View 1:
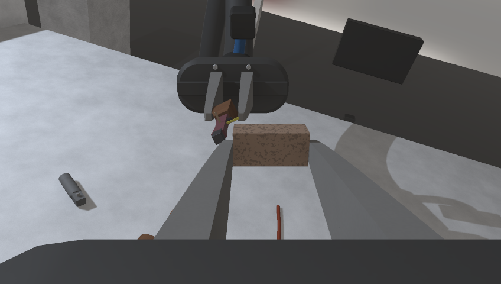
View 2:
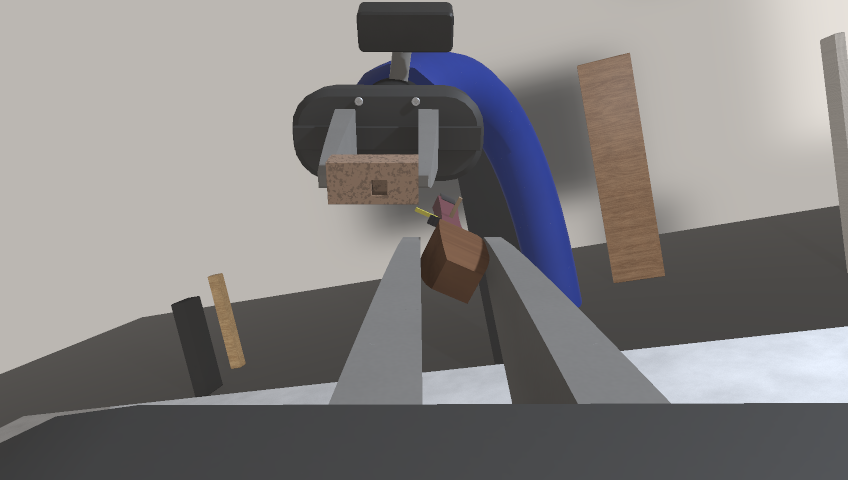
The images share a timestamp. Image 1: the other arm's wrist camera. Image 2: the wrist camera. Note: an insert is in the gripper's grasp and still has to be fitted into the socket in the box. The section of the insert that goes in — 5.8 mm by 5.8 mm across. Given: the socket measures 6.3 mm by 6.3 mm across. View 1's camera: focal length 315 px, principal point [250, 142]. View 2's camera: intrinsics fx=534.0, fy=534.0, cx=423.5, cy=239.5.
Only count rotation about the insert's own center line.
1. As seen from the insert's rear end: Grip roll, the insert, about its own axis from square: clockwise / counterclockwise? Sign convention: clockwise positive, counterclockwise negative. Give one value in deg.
25
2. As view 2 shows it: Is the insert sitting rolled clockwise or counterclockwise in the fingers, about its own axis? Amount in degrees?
Clockwise, 25°
